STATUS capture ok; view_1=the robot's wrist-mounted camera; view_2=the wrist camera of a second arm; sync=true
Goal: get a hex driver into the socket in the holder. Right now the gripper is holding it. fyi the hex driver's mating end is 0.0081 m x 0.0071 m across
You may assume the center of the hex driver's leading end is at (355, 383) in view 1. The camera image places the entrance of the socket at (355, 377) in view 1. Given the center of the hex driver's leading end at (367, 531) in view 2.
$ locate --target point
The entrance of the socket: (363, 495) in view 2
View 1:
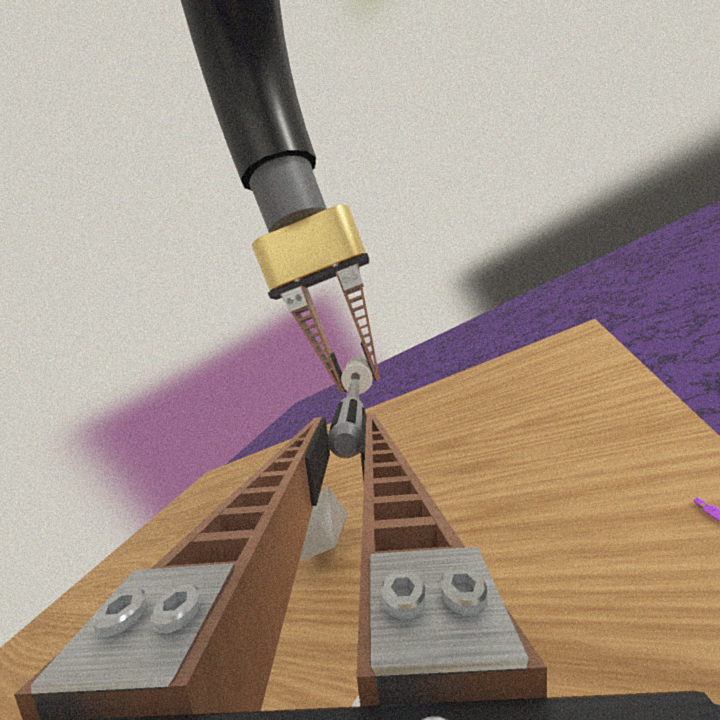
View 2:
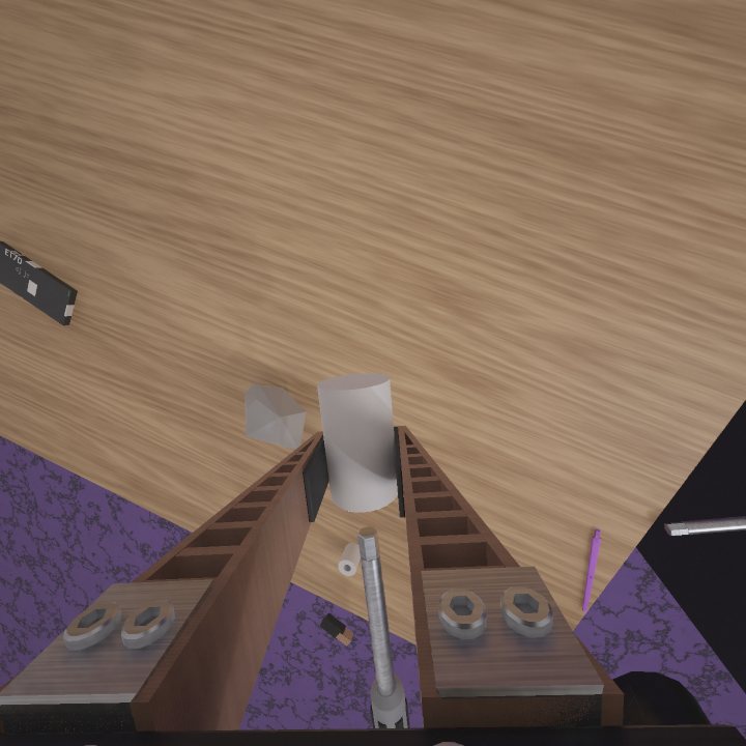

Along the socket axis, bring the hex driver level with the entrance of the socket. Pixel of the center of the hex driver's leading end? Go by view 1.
(355, 378)

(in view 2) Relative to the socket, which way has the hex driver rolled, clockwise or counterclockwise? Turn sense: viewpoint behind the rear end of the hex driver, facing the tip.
clockwise

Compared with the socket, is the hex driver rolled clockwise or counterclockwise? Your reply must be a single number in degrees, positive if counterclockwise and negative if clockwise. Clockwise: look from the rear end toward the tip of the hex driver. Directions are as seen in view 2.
-14

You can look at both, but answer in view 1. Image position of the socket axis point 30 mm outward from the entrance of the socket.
(353, 385)

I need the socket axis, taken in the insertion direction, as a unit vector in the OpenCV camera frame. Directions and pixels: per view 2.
[-0.09, -0.98, -0.19]

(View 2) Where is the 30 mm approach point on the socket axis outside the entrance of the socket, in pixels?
(370, 562)

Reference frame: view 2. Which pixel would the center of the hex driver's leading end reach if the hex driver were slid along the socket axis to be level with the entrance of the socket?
(363, 493)

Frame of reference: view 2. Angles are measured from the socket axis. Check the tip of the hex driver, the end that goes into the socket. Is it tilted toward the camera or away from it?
Away from it

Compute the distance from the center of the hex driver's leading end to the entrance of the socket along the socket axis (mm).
17 mm

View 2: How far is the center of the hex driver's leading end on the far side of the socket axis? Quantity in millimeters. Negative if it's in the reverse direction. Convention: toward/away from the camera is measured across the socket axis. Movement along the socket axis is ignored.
+2

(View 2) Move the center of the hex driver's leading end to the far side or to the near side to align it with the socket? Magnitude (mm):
near side, 2 mm

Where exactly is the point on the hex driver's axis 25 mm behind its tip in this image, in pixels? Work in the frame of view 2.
(374, 586)

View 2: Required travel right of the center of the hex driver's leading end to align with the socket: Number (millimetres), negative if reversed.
0

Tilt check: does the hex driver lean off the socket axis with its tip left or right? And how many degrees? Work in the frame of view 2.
left, 1°
